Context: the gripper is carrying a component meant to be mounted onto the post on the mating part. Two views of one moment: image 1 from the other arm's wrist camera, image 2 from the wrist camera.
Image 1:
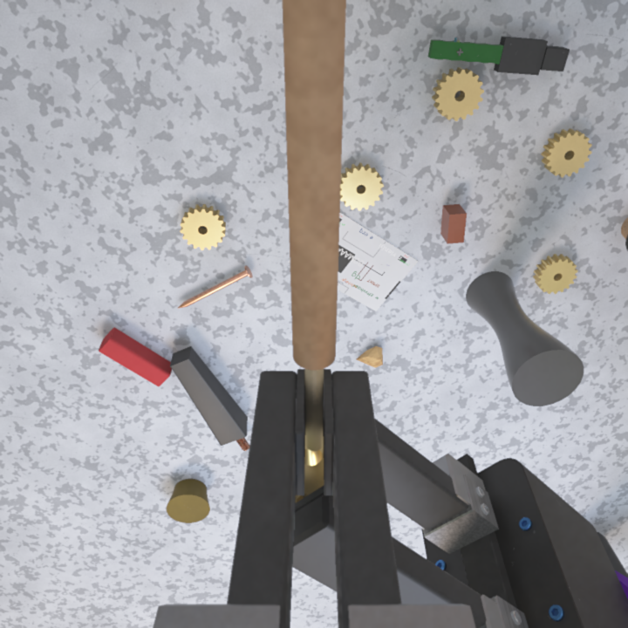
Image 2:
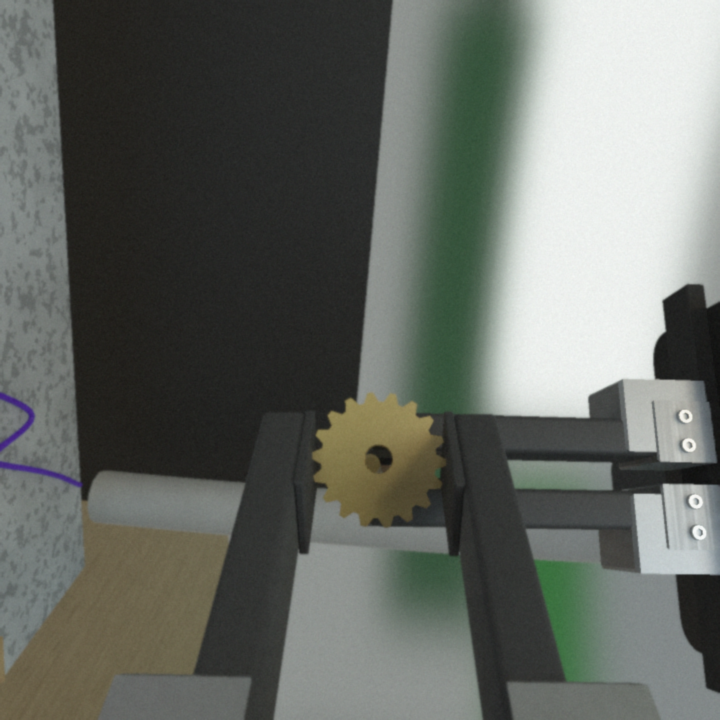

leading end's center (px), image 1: (311, 456)
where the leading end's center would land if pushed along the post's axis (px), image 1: (311, 452)
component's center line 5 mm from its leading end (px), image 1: (312, 467)
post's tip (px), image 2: (369, 463)
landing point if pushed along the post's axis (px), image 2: (378, 460)

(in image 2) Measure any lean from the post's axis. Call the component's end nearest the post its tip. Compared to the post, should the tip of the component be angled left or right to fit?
Right.

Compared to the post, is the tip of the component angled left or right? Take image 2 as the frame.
Left.
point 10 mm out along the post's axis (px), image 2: (367, 459)
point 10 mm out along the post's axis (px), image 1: (314, 467)
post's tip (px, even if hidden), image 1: (314, 446)
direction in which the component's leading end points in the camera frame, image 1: [-0.09, -0.82, -0.57]
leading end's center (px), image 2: (378, 459)

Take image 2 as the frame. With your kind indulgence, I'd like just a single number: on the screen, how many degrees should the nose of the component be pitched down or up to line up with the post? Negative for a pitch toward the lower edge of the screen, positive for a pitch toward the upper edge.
-5.5°

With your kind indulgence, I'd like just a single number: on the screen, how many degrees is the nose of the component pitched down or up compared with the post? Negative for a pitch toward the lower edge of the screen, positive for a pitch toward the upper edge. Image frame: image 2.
+5.5°
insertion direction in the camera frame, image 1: [0.00, -0.80, -0.60]
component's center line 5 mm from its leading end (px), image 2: (378, 459)

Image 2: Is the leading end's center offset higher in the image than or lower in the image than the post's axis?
higher

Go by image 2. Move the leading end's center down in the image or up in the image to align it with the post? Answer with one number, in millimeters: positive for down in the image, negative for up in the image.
+0.9
